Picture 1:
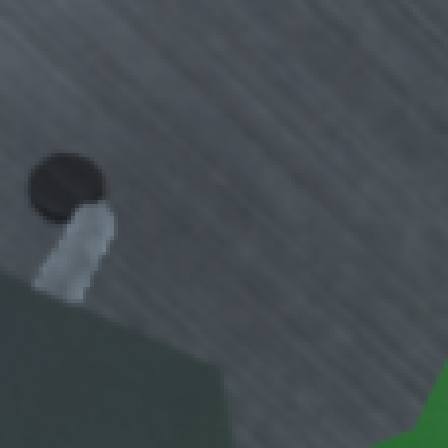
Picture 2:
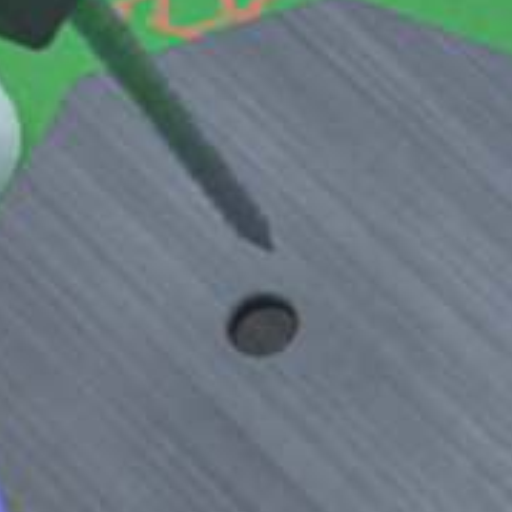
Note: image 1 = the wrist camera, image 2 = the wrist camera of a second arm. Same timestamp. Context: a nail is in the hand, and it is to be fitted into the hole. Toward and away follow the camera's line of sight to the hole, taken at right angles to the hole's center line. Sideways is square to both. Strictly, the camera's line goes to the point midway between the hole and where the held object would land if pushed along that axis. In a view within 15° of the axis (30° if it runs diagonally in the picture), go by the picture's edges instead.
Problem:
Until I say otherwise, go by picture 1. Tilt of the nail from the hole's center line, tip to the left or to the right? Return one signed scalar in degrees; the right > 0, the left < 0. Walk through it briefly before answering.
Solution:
Tip at (104, 205)
10 mm back along its center line: (79, 251)
If it were straight, that would be at (110, 258)
The difference has a component of 30.6 px to the left
At about 15.67 px/mm, that's 30.6 / 15.67 = 2.0 mm
Its tail end leans asin(2.0 / 10) = 12° that way, so its tip points to the right
=> 12
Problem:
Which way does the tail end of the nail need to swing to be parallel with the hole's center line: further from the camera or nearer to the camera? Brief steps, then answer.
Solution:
Tip at (104, 205)
10 mm back along its center line: (79, 251)
If it were straight, that would be at (110, 258)
The difference has a component of 8.9 px nearer to the camera
At about 14.67 px/mm, that's 8.9 / 14.67 = 0.6 mm
Its tail end leans asin(0.6 / 10) = 3° that way, so its tip points further from the camera
=> Further
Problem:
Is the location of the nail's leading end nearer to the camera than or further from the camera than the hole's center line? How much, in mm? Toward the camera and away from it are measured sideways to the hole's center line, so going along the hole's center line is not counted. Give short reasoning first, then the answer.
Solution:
Picture 1: tip at (104, 205), hole at (66, 191)
Picture 2: tip at (271, 250), hole at (261, 323)
Let g be the gap along the axis, d the offset away from picture 1's camera, and s the offset to the right in picture 1
s ≈ 2.5 mm
In picture 1 it looks 1.2 mm out along the axis: 0.33 g + 0.94 d - 0.02 s = 1.2
In picture 2 it looks 4.8 mm out along the axis: 0.49 g - 0.81 d - 0.31 s = 4.8
Solving: g = 8.6 mm, d = -1.7 mm
=> Nearer, 1.7 mm
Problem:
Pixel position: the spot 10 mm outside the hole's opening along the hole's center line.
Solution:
(70, 241)
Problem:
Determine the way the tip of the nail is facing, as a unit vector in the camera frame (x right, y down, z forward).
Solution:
[0.18, -0.36, 0.92]
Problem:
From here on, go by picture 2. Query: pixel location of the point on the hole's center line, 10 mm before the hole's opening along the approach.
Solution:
(234, 263)
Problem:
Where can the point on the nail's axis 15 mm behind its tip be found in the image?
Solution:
(186, 138)
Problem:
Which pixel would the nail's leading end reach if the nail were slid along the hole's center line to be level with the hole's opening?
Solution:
(292, 302)
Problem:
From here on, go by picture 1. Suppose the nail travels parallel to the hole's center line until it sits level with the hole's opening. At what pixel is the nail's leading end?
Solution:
(99, 165)
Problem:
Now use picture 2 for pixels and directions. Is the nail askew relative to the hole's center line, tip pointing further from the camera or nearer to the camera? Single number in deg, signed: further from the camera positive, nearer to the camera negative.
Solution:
-7
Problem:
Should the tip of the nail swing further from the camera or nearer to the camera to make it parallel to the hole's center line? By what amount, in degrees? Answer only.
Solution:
Further, 7 degrees
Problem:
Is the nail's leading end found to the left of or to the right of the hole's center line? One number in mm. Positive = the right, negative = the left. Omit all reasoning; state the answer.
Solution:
2.9
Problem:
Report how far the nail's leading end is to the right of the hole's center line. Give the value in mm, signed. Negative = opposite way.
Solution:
2.9
